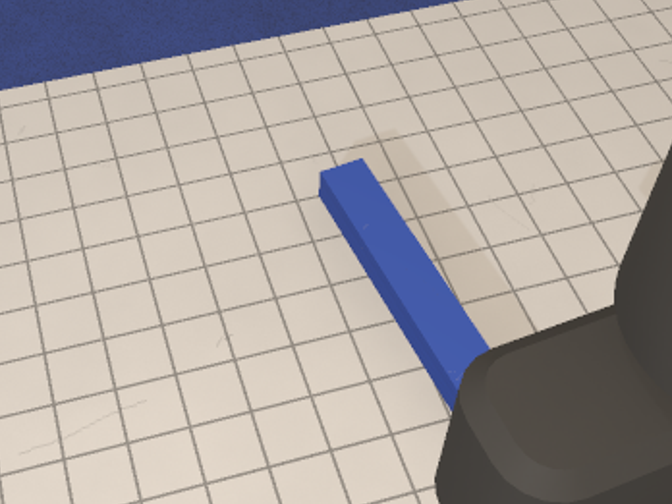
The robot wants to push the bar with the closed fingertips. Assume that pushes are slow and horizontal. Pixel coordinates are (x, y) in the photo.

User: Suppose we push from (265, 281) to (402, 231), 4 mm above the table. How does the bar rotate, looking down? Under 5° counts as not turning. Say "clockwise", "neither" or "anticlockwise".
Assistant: clockwise

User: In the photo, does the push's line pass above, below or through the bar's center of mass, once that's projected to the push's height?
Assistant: Above it

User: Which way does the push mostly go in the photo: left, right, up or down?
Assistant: right
